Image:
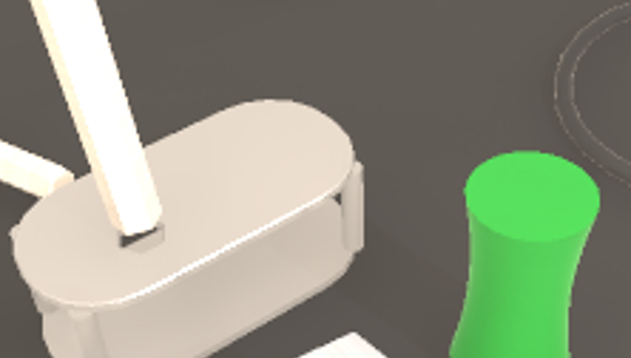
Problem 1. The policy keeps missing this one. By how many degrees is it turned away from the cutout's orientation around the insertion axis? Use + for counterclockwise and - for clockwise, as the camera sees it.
-22°
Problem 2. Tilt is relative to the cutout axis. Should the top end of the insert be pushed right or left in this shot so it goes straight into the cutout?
Right.
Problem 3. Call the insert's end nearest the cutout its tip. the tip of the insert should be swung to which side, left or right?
left
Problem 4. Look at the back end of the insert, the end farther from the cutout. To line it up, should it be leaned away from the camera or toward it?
Toward it
